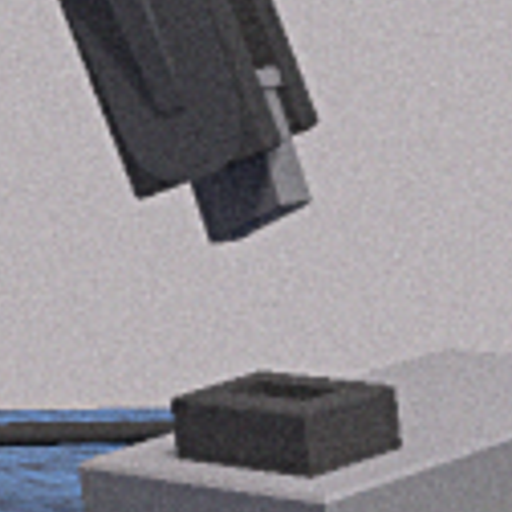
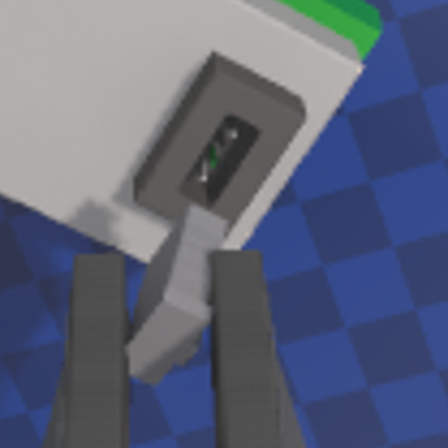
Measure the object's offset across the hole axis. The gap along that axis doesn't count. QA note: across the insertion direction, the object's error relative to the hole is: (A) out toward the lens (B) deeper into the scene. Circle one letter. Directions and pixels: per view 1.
B
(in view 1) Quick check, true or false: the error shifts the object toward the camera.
False
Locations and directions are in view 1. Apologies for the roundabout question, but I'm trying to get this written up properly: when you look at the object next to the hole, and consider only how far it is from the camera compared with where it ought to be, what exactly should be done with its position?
Move it closer to the camera
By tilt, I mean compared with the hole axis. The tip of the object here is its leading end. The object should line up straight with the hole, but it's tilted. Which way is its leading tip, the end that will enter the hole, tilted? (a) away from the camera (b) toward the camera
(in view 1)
b
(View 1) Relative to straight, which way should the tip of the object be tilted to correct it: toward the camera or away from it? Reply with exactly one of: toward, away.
away
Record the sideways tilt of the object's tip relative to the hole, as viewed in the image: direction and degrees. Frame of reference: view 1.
Right, 12°
